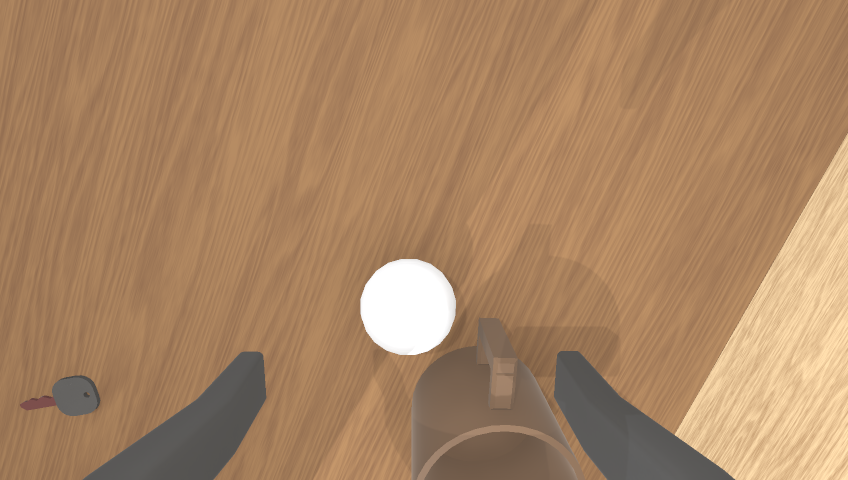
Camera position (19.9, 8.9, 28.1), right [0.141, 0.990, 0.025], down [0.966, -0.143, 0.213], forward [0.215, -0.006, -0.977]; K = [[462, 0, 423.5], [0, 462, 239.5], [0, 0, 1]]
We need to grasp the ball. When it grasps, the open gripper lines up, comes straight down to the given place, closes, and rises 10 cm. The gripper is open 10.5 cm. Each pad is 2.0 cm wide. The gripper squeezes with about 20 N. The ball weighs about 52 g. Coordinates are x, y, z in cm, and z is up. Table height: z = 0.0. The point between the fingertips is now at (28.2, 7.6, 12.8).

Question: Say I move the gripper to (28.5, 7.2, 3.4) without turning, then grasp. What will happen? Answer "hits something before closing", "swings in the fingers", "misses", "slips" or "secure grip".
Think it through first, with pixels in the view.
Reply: Open fingertips: (312, 298) and (499, 298)
Their height above the table: 3.4 cm
Way in: clear.
The fingers overlap it by 2.1 cm from their tips.
Width at the pads: 5.2 cm
Once gripped, the pads press on it about 10° from head-on.
Weight: about 52 g
Center of mass: (408, 306), 0.7 cm horizontally from the middle of where it's gripped
The pads can hold that.
Answer: secure grip

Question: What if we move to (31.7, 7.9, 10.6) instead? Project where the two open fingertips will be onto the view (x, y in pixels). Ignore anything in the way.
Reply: (306, 425) and (552, 423)

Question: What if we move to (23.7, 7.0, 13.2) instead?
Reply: (213, 263) and (530, 264)
